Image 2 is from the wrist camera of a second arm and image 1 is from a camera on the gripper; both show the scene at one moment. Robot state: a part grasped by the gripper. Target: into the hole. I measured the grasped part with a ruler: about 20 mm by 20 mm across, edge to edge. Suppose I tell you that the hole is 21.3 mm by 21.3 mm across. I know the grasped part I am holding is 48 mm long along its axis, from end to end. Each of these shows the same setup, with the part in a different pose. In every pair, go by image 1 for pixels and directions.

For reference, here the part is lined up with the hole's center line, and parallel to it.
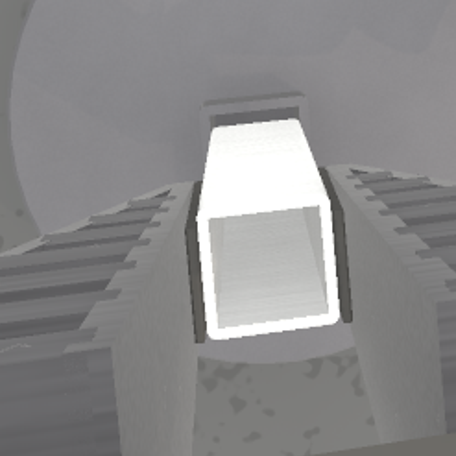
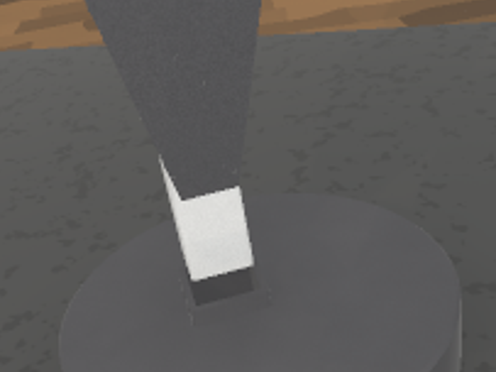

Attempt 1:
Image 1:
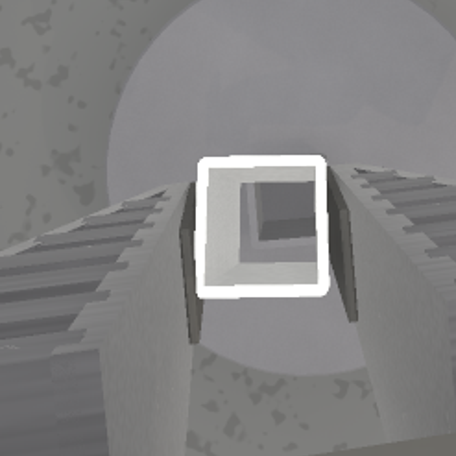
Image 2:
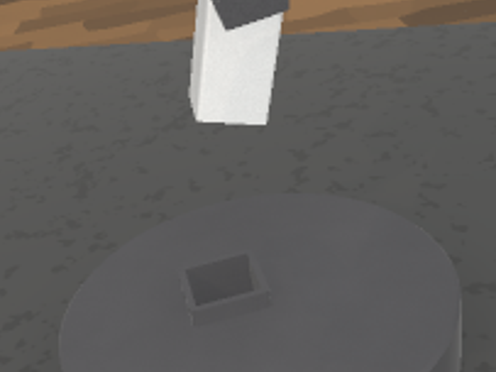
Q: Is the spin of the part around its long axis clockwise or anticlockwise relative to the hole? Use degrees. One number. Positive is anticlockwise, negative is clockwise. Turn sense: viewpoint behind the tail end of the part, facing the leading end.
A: -4

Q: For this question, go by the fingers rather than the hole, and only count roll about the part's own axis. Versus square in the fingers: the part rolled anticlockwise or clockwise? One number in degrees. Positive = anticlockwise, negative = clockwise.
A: -6
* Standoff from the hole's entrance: 56.9 mm

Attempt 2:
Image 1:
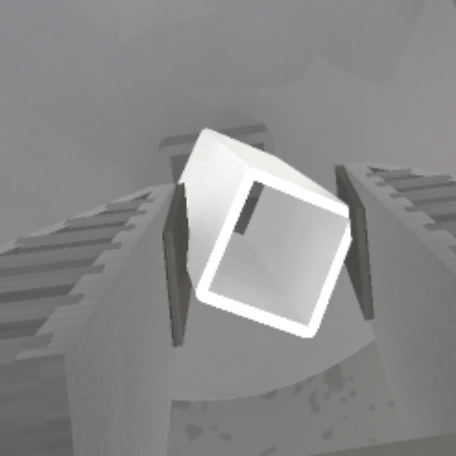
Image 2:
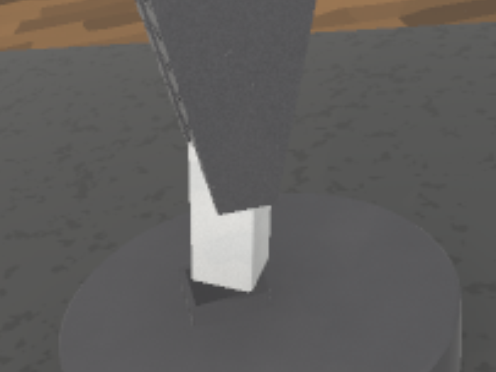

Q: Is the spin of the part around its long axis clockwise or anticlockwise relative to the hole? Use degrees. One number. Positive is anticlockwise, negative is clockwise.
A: -31

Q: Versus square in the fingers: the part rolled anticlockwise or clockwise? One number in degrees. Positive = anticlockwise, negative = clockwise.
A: -30
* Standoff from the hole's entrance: 4.0 mm

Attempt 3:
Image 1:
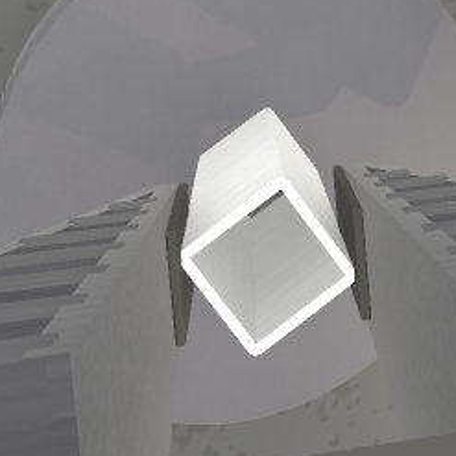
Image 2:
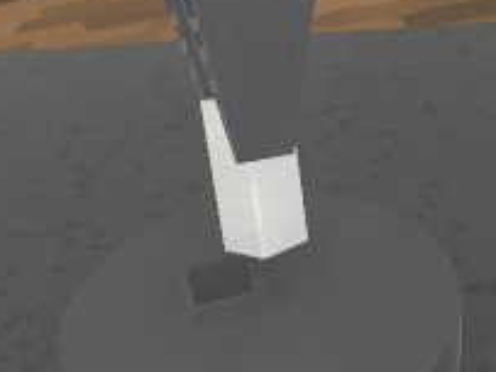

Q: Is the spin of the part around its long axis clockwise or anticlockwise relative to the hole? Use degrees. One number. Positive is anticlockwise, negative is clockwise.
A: 31

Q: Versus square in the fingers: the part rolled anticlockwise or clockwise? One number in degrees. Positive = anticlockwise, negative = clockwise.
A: 31
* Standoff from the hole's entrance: 7.6 mm

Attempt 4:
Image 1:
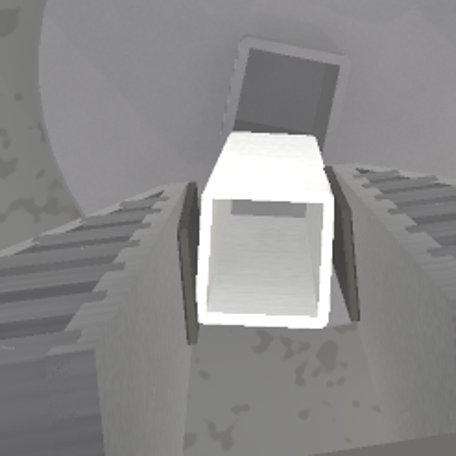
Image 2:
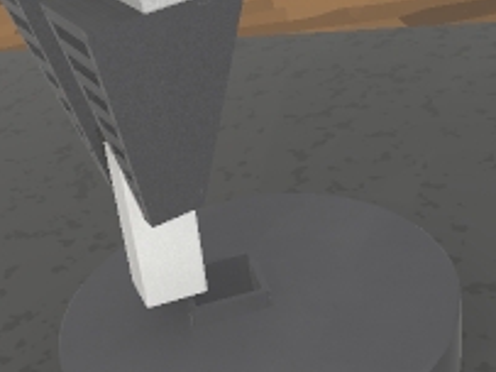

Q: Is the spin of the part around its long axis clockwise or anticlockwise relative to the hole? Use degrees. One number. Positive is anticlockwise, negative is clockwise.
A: 8

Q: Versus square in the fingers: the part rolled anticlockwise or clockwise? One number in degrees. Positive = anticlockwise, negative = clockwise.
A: -8
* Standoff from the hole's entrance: 2.9 mm
